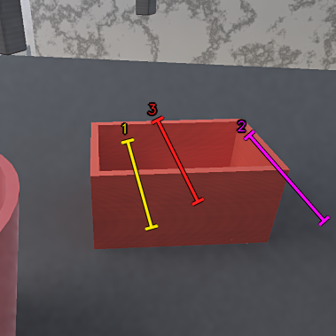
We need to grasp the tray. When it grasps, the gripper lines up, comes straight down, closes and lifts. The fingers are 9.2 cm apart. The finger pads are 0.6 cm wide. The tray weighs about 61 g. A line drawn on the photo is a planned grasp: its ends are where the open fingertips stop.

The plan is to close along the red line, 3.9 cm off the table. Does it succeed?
Yes
